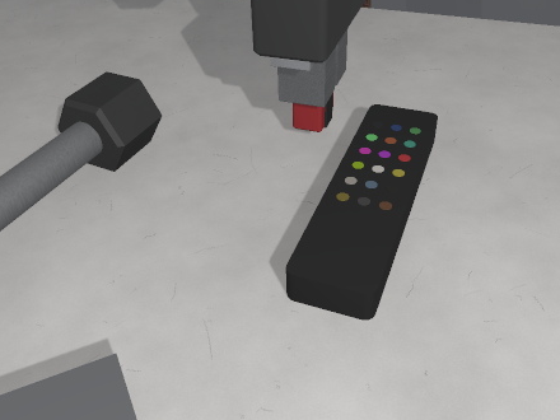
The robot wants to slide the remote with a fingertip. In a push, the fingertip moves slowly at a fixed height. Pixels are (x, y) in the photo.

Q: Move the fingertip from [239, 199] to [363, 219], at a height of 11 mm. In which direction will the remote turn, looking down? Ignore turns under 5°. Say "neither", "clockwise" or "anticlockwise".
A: anticlockwise
